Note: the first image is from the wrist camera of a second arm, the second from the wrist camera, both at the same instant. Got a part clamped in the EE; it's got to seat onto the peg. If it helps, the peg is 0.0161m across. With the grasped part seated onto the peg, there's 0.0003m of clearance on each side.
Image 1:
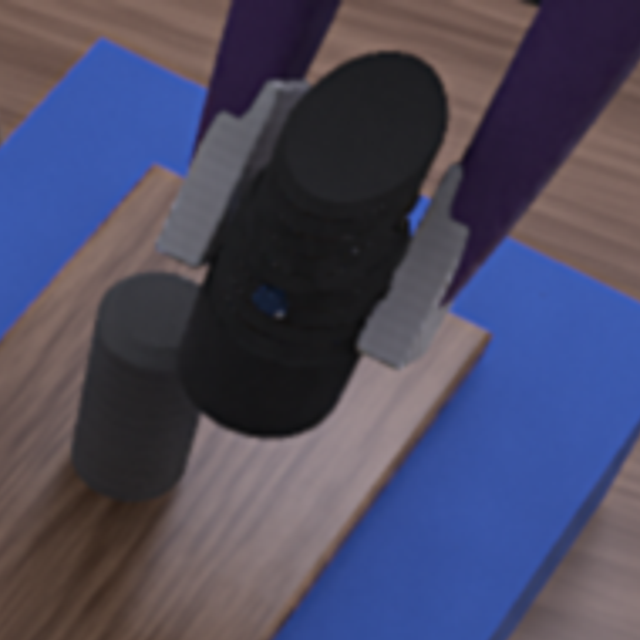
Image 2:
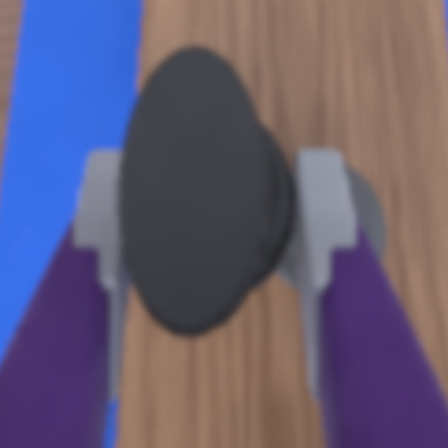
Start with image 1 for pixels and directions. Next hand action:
Tilt the part's rear end 4° left and 2° away from the camera, pivoting on its leading end. Move the part 13.3 mm left and 7.0 mm away from the camera. Then push it straight on.
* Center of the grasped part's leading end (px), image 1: (259, 370)
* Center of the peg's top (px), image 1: (163, 309)
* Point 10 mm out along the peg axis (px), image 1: (176, 253)
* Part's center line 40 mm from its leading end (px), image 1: (359, 142)
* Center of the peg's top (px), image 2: (329, 227)
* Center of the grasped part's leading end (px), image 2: (221, 204)
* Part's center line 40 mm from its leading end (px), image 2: (192, 181)
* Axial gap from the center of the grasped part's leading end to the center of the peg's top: 1.0 mm
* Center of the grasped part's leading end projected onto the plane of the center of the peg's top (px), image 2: (221, 205)
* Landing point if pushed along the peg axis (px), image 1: (257, 375)
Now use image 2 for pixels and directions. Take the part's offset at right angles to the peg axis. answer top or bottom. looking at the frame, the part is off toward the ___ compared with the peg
top
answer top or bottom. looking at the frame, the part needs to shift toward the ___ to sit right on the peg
bottom
